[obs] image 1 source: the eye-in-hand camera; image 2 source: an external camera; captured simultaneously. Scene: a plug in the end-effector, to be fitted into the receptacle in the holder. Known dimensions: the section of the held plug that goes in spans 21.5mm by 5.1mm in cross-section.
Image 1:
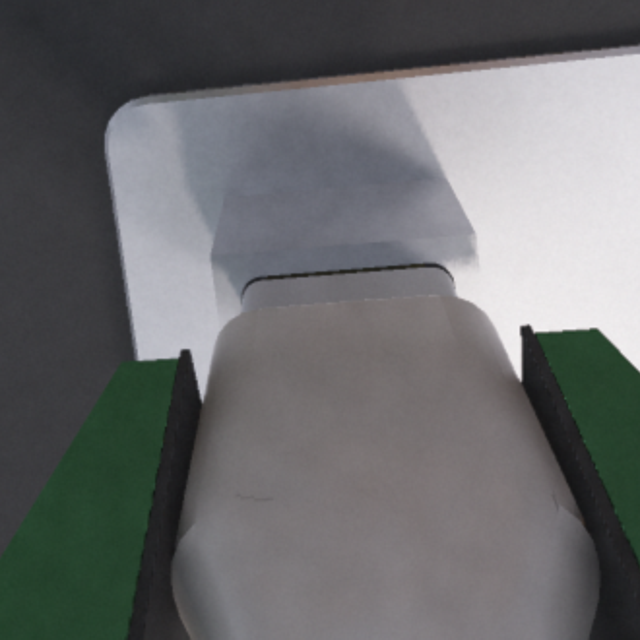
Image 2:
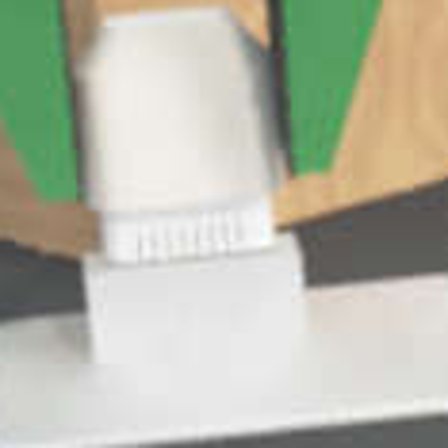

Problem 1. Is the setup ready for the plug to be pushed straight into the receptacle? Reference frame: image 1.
Yes. It's lined up and straight, so guide it straight in.
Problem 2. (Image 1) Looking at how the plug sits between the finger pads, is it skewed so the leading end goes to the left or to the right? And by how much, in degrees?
0°
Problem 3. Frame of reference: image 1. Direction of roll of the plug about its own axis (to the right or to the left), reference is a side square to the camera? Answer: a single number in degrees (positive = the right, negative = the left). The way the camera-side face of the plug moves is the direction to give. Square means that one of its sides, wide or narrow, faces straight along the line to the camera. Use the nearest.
0
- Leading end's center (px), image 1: (347, 296)
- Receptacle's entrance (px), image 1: (347, 295)
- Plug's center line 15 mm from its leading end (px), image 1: (363, 429)
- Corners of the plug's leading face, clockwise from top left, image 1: (241, 280), (450, 263), (455, 311), (247, 327)
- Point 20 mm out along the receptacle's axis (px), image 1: (371, 495)
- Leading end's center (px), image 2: (190, 252)
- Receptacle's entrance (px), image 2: (190, 253)
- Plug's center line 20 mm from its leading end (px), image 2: (175, 101)
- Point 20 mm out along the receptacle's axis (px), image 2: (175, 102)
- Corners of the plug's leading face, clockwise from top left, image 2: (106, 256), (271, 238), (274, 248), (108, 266)
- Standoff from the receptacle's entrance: 0.2 mm
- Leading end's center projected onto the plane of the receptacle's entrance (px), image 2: (190, 253)
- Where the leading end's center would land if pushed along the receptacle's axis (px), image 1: (347, 294)
